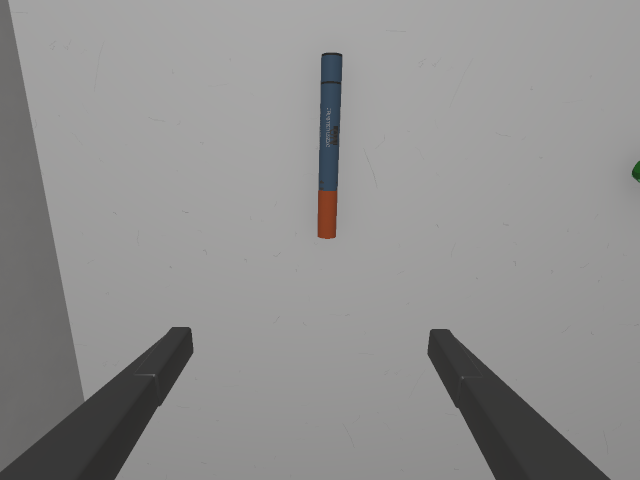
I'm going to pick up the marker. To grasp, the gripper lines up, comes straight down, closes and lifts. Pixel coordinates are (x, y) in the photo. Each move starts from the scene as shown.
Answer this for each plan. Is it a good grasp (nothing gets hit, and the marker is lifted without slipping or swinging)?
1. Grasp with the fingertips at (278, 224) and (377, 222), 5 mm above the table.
Yes.
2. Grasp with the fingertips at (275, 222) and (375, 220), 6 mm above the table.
Yes.
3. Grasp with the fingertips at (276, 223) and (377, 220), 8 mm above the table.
Yes.
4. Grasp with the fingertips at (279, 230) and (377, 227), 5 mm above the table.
Yes.
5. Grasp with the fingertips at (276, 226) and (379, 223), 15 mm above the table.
No.
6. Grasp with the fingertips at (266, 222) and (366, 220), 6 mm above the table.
Yes.
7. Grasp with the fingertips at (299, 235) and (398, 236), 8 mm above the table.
Yes.
